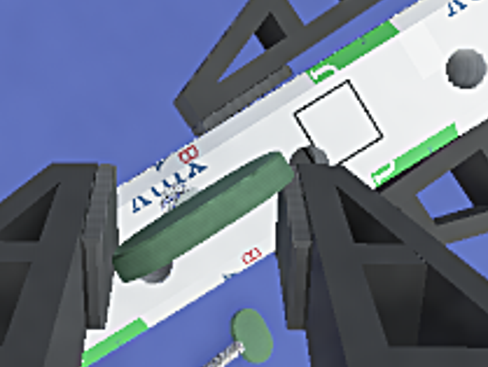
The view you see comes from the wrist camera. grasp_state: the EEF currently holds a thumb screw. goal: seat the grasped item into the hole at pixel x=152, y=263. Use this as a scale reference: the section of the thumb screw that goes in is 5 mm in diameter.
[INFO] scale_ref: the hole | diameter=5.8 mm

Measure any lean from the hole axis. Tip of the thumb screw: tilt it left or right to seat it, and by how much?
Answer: Right by 6°

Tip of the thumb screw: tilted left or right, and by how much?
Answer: Left by 6°

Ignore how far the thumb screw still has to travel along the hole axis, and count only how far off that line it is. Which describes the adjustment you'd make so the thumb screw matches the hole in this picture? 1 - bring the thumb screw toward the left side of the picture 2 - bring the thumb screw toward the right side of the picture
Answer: 1

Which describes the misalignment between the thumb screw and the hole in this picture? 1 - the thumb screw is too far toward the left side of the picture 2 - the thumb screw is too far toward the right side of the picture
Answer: 2

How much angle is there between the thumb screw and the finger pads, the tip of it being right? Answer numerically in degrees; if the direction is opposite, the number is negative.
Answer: -6

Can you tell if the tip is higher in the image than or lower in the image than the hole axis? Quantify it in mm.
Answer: higher, 9 mm

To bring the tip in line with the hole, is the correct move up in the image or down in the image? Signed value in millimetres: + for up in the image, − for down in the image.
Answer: -9

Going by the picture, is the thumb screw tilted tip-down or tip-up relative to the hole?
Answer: tip-down

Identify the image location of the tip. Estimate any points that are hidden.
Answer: [177, 201]

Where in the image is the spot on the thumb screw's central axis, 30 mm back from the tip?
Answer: [201, 215]

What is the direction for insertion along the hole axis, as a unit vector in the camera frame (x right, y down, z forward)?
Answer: [-0.01, -0.02, 1.00]

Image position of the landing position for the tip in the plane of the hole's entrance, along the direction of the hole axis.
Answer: [178, 198]

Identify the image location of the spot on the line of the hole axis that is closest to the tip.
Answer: [151, 267]

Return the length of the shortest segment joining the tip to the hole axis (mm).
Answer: 10 mm
